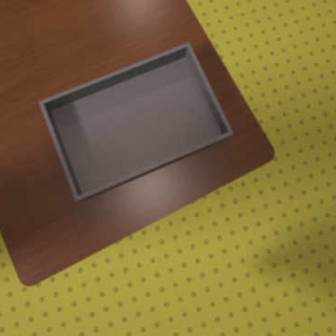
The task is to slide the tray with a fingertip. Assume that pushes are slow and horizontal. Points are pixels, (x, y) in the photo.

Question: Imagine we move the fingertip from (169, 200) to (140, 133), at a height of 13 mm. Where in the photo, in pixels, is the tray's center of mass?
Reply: (136, 122)

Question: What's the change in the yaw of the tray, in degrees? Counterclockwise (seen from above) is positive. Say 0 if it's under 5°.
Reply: 0
